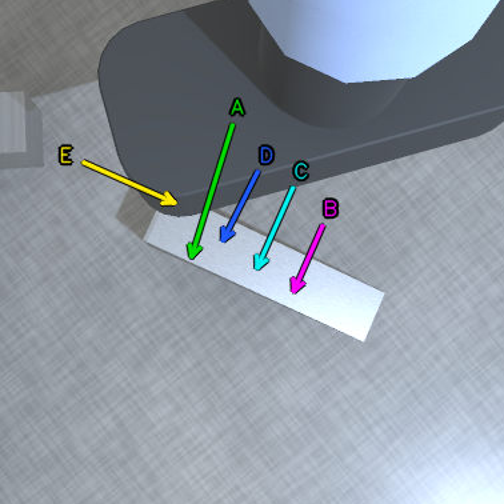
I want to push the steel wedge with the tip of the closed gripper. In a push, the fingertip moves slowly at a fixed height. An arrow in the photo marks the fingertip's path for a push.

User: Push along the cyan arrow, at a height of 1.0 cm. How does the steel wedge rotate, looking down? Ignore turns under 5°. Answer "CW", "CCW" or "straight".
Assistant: CW
